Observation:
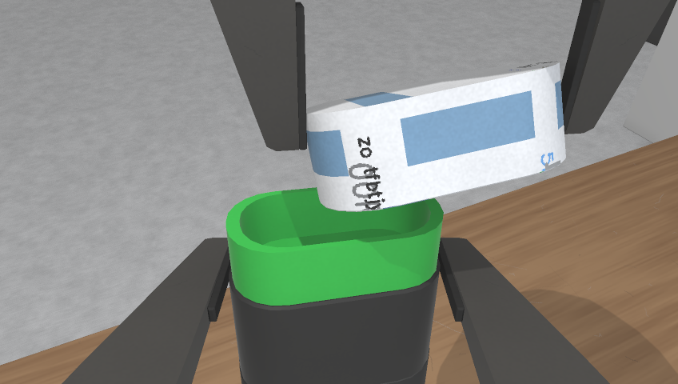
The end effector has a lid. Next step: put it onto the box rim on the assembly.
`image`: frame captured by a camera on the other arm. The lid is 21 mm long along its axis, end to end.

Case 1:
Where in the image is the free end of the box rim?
(336, 212)

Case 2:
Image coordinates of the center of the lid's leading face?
(438, 175)

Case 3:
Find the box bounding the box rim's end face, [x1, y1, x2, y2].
[225, 181, 443, 252]

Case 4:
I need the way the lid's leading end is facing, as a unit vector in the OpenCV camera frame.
[0.19, 0.94, 0.27]

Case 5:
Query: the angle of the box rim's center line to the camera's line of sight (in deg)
58.8

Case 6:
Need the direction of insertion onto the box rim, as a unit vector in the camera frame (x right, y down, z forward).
[0.00, 0.87, 0.49]

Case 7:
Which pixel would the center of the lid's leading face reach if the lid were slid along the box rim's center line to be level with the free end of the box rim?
(434, 209)

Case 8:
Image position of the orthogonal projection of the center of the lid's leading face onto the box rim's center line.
(336, 178)

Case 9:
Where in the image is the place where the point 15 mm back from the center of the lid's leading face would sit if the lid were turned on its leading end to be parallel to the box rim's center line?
(446, 114)

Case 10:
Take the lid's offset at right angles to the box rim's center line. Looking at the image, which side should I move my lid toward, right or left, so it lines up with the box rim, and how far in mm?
Left, 23.7 mm

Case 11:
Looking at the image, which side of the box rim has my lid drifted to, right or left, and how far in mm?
Right, 23.7 mm

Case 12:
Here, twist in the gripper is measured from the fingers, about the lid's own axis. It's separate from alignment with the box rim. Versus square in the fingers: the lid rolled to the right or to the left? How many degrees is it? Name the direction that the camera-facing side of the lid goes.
1.3° left

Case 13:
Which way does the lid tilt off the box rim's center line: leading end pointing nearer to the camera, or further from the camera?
nearer

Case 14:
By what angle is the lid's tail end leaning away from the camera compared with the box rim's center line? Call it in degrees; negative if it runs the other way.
12.4

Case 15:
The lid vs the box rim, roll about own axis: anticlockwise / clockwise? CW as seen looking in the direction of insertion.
clockwise

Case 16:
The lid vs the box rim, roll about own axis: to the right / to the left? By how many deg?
2.9° left

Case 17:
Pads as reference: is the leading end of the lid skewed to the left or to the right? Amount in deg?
9.2° right

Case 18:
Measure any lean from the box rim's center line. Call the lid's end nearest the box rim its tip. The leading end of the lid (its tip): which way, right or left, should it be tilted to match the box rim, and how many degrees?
Left, 12.9°

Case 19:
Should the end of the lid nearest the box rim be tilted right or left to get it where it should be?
left

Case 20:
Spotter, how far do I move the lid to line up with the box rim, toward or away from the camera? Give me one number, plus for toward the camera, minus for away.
+4.7 mm

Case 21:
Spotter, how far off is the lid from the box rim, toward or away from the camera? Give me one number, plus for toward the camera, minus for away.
-4.7 mm

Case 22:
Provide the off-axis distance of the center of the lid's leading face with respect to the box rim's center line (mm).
24.1
